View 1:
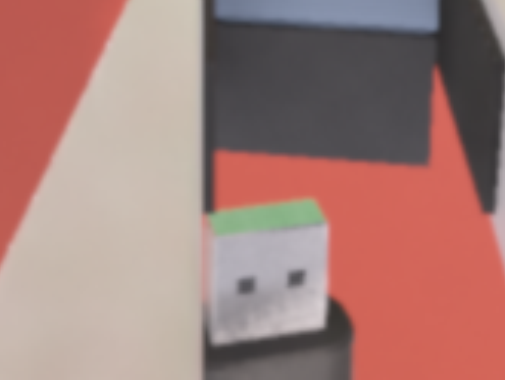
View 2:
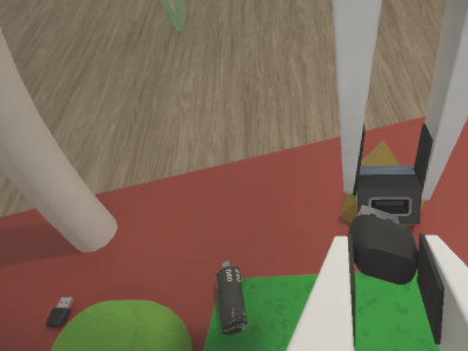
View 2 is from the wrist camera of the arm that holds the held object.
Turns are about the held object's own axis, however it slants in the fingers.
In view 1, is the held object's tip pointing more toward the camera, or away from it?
Toward
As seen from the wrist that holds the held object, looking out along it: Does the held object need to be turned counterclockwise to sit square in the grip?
Yes
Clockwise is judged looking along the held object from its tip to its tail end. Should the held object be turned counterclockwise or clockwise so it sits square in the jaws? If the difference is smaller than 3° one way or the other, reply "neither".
Clockwise
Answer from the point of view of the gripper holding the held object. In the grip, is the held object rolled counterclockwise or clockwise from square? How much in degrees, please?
Clockwise, 20°
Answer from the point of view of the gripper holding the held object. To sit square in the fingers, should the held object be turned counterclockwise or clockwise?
Counterclockwise
